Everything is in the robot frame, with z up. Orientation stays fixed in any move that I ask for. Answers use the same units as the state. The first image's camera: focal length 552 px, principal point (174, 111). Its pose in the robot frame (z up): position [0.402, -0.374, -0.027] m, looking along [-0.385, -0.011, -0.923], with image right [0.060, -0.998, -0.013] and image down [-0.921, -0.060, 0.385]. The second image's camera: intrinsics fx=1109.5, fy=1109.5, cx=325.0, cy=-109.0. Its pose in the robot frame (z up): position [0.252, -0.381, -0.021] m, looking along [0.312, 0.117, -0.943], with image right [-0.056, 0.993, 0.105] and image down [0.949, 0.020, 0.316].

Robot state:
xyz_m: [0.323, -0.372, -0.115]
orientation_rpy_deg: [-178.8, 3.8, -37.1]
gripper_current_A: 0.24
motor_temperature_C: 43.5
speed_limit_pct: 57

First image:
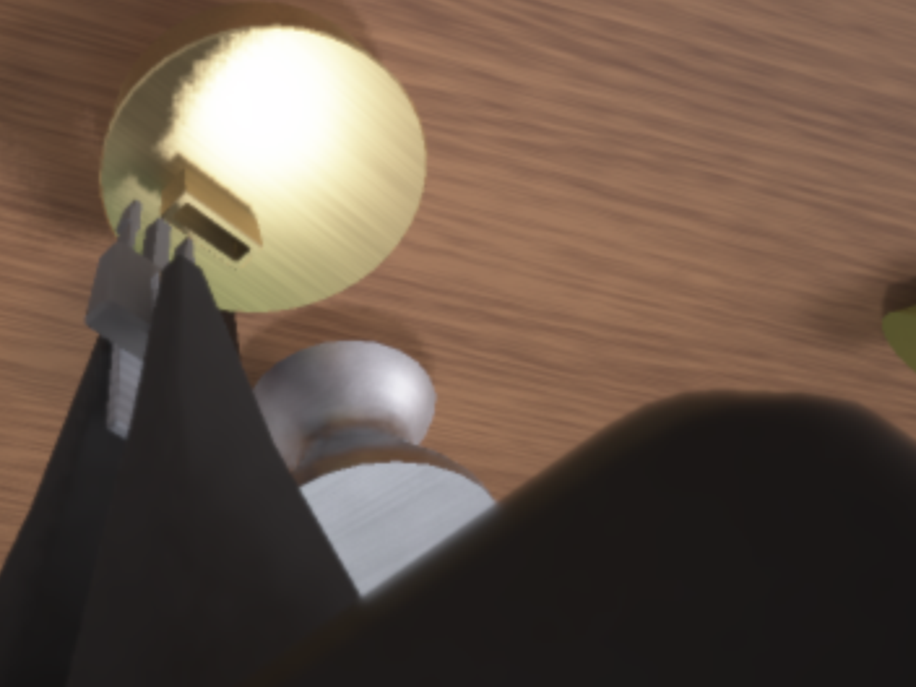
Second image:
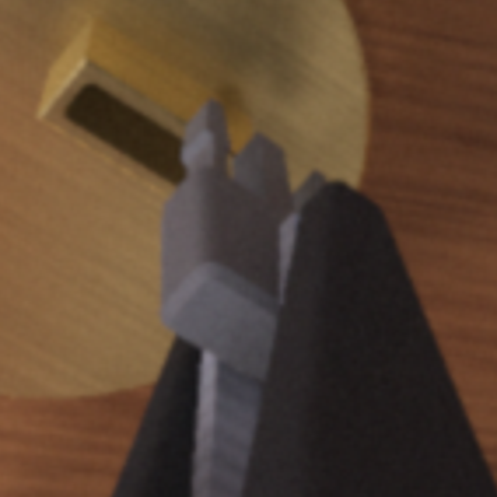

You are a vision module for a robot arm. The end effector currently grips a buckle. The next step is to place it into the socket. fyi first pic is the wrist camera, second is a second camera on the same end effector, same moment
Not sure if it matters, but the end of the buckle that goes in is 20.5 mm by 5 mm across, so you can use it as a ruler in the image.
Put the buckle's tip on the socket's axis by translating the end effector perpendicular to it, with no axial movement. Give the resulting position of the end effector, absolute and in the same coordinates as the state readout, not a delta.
[0.322, -0.385, -0.115]
